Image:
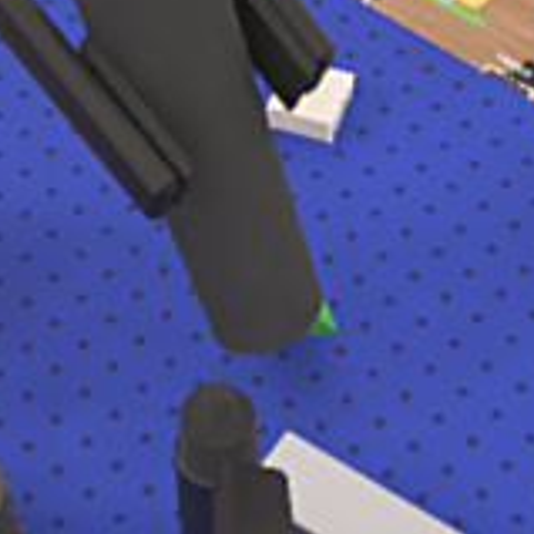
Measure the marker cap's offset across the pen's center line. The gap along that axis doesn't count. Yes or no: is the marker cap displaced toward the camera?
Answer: No

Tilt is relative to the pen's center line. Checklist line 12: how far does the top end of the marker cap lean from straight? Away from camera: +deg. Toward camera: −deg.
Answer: 15°

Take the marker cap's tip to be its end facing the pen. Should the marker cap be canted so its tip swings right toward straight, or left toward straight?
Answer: Left

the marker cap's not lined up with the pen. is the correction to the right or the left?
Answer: to the left

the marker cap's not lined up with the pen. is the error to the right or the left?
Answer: to the right

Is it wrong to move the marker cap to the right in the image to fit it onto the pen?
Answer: Yes
